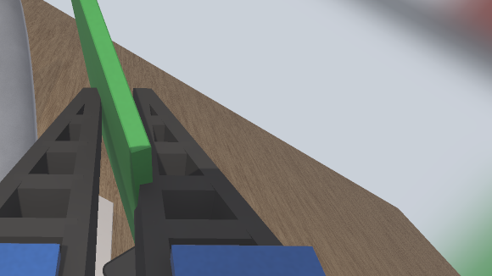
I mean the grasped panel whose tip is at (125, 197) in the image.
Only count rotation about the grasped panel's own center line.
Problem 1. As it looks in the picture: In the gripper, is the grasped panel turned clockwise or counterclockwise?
counterclockwise
